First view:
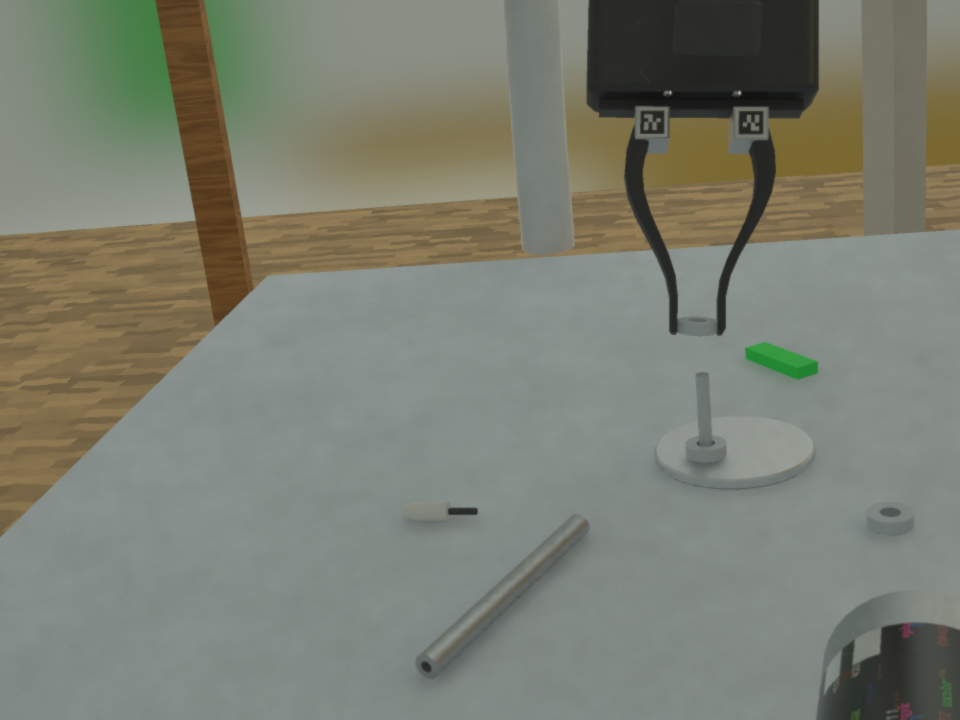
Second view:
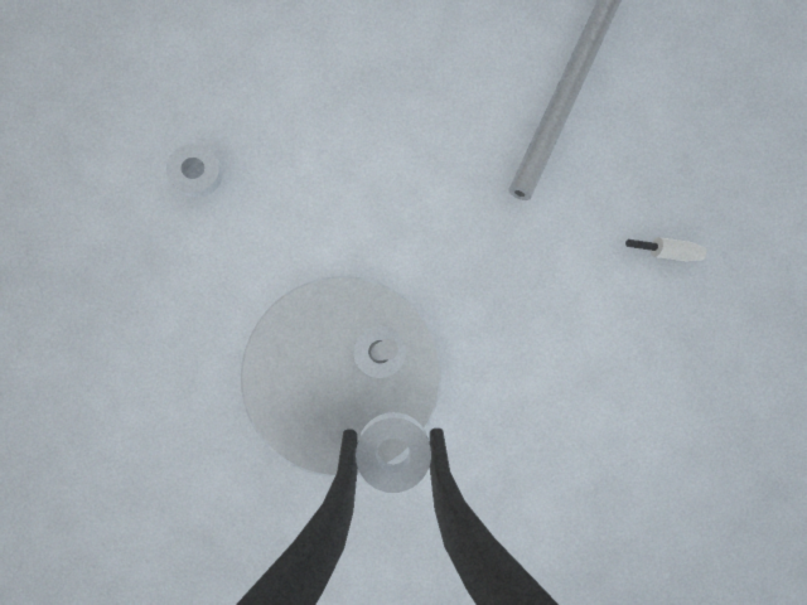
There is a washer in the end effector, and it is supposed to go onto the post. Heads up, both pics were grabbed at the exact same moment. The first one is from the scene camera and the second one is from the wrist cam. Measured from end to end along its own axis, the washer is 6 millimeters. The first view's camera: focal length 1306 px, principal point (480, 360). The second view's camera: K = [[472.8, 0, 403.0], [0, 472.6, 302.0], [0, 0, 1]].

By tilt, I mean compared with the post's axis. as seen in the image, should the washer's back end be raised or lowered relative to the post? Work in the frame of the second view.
it should be raised.

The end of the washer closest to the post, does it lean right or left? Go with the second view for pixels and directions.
It leans right.

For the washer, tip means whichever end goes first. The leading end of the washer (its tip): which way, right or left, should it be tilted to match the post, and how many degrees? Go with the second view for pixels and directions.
Left, 5°

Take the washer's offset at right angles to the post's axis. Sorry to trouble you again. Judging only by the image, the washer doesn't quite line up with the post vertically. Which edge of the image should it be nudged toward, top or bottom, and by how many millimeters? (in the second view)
Top, 27.5 mm

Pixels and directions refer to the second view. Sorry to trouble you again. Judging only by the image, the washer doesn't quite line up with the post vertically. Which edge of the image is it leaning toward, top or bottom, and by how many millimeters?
Bottom, 27.5 mm
